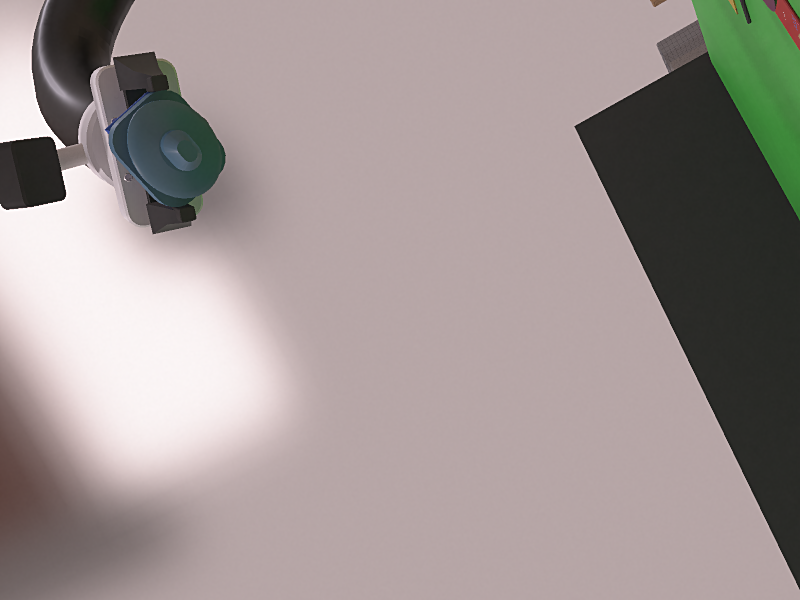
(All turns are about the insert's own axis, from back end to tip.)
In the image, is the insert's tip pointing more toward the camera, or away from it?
Toward
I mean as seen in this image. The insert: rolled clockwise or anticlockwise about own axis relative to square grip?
Anticlockwise
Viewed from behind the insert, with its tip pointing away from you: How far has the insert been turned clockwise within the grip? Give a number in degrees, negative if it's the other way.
30
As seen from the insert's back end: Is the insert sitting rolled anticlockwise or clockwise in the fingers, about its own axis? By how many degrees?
30° clockwise
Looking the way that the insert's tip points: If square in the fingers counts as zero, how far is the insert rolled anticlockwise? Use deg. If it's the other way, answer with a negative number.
-30
